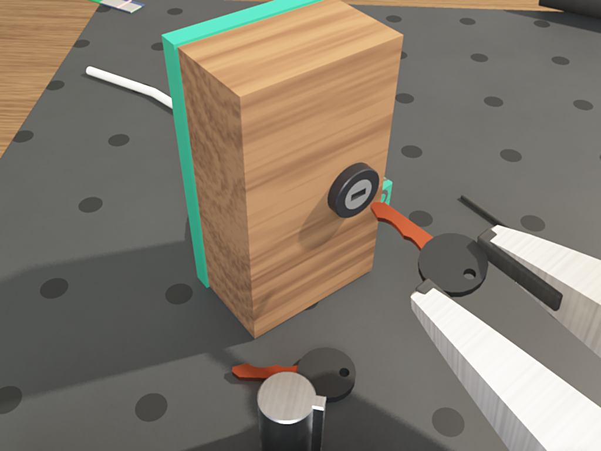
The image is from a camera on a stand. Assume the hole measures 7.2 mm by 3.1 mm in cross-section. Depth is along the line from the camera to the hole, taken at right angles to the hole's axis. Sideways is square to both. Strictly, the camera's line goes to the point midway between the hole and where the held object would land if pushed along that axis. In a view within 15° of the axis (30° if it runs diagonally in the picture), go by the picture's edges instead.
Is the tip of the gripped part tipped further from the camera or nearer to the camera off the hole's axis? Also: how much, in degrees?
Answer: 7.7° nearer

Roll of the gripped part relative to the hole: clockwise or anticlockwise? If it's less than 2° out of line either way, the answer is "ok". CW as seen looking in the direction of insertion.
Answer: Anticlockwise

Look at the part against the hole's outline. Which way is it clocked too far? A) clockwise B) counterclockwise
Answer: B

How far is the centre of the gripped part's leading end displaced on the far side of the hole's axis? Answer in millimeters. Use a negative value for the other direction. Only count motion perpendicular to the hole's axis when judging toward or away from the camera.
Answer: -1.0

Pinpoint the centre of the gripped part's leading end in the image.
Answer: (372, 205)

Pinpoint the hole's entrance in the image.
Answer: (358, 194)

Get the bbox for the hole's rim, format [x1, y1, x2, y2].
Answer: [350, 187, 366, 201]

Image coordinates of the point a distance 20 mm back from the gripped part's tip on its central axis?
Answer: (415, 237)

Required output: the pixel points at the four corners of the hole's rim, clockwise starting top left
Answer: (351, 195), (366, 187), (365, 194), (350, 201)

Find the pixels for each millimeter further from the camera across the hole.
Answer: 1.5

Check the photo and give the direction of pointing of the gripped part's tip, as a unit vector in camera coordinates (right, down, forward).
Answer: [-0.69, -0.56, 0.46]

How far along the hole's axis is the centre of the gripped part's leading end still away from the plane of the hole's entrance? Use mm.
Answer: 8.1 mm

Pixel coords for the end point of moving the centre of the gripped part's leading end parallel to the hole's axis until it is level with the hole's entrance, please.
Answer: (357, 193)
